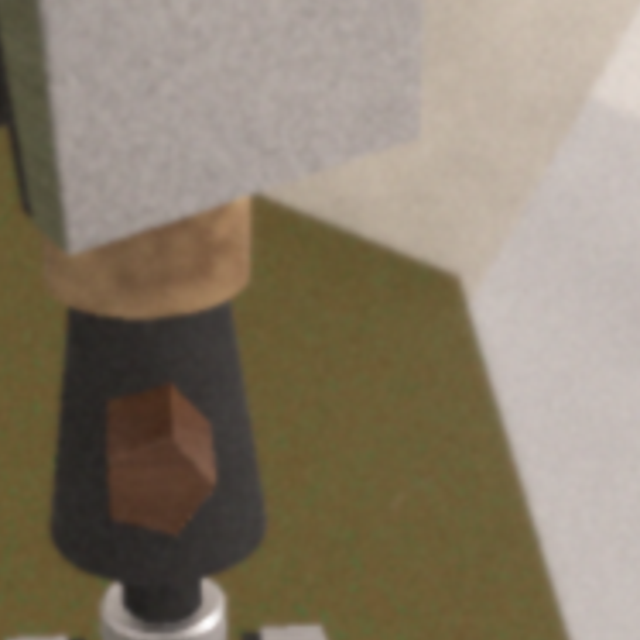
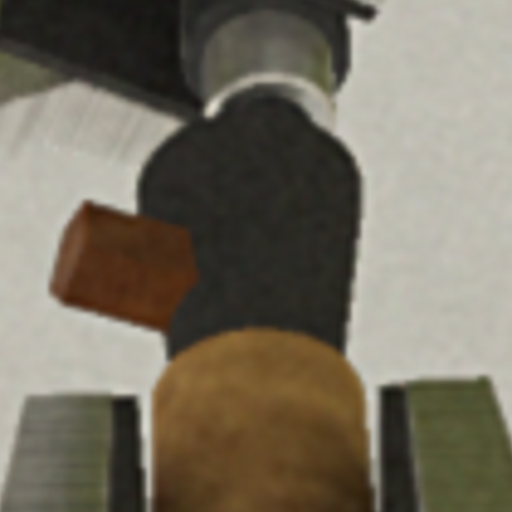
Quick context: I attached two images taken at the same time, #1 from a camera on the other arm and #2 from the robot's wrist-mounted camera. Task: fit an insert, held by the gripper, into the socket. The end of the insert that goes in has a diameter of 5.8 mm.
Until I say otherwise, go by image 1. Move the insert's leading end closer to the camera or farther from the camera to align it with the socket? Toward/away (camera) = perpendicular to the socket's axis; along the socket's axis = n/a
farther
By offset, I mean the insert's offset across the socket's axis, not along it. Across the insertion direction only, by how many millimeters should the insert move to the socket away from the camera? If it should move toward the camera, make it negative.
+1.8 mm
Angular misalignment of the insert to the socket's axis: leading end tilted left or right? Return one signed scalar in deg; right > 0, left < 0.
0
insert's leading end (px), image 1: (161, 598)
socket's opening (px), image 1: (162, 599)
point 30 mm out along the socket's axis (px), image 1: (145, 214)
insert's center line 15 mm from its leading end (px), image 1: (153, 415)
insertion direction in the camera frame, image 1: [0.03, 0.85, 0.52]
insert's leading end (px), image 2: (247, 134)
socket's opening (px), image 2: (270, 129)
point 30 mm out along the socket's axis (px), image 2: (287, 453)
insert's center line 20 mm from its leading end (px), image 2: (255, 343)
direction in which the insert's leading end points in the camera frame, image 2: [-0.02, -0.70, 0.71]
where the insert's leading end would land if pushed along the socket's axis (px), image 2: (246, 121)
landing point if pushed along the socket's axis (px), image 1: (162, 613)
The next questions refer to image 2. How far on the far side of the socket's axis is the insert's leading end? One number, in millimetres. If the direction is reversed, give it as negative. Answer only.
-0.8
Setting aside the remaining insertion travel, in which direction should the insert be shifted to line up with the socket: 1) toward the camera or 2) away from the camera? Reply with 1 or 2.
2
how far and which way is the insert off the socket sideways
1.6 mm left
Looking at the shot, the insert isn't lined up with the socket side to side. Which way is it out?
Left
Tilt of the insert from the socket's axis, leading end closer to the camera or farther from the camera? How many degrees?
0 degrees
